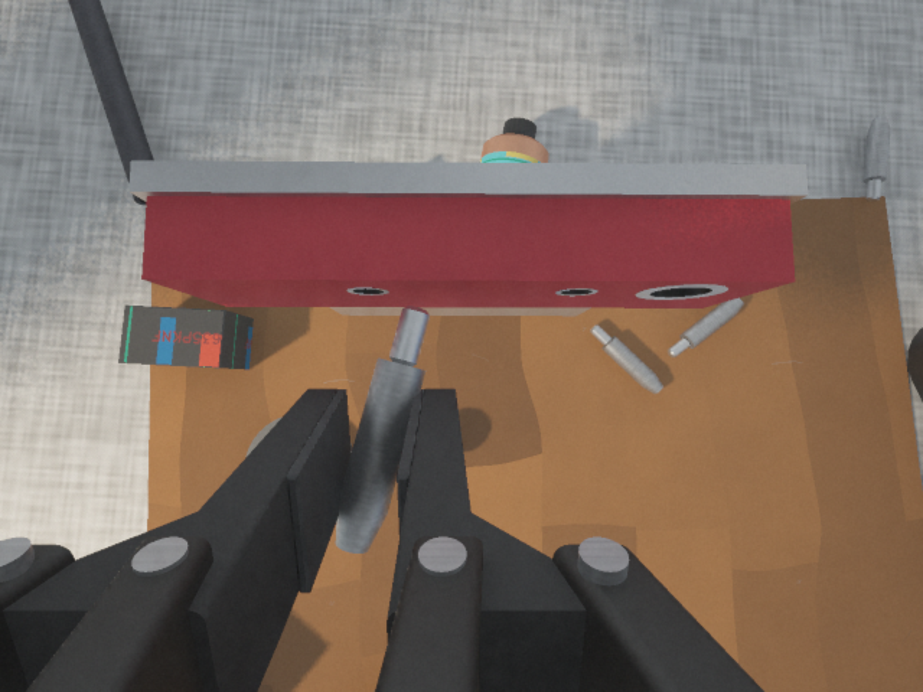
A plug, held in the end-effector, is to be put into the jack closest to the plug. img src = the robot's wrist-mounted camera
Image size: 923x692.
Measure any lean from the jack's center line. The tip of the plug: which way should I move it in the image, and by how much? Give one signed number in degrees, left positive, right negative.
15°
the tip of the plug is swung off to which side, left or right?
right
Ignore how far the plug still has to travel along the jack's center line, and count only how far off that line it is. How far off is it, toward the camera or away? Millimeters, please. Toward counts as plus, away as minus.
+6.0 mm
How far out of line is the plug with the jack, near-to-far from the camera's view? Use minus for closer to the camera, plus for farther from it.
-6.0 mm
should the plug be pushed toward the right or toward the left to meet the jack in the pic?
toward the left
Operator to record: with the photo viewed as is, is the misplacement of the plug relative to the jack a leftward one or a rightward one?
Rightward
